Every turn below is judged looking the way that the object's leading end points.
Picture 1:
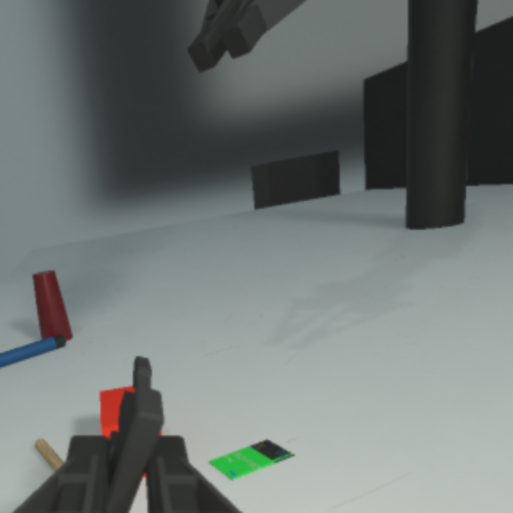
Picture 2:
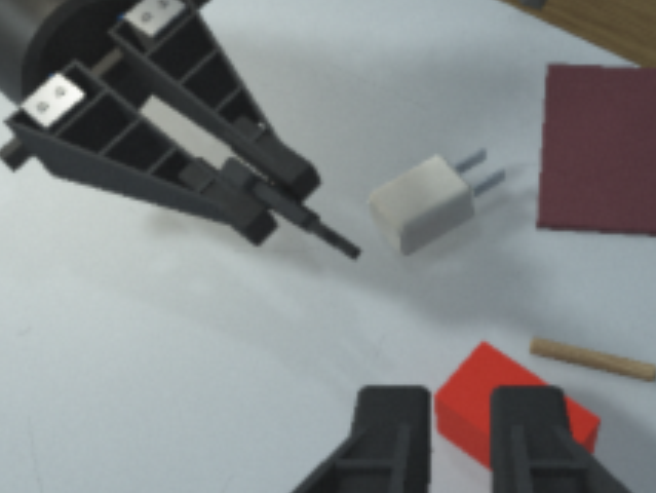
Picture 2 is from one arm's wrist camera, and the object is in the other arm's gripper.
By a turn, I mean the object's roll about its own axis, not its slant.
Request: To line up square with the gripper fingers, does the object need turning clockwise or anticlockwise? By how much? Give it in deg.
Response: anticlockwise, 16°

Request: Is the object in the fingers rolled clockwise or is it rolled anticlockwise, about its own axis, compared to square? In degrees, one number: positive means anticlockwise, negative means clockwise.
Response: -16
